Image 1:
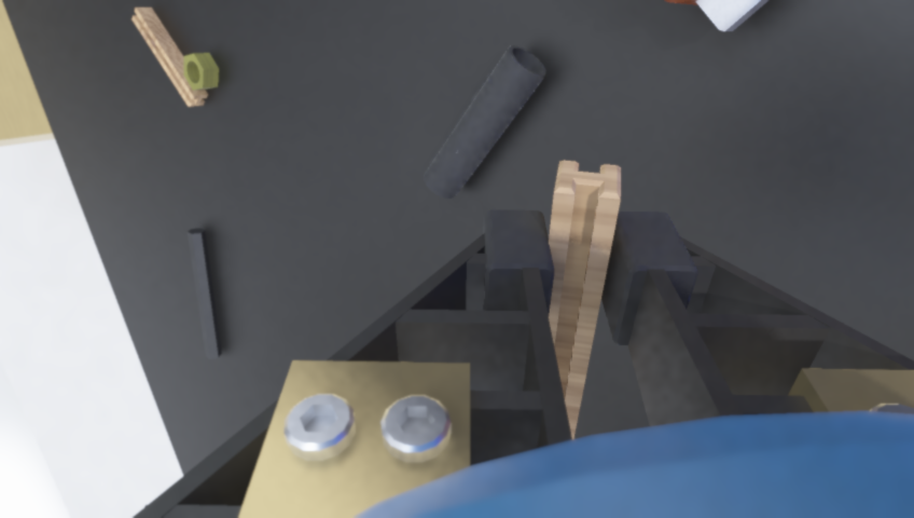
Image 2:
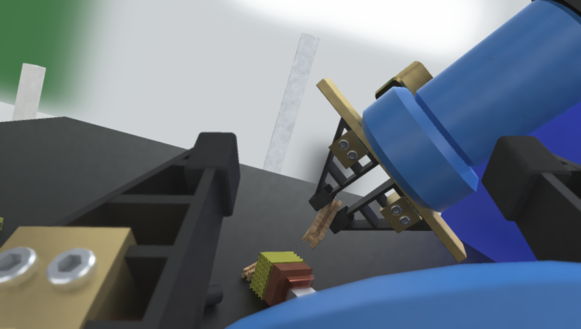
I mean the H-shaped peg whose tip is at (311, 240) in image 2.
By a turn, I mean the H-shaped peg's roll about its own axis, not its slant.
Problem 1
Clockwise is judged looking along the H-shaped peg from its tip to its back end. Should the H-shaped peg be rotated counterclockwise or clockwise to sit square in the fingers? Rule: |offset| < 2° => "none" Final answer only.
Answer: clockwise
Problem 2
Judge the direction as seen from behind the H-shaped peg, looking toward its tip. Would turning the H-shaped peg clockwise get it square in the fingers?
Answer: no
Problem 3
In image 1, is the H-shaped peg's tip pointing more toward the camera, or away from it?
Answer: away
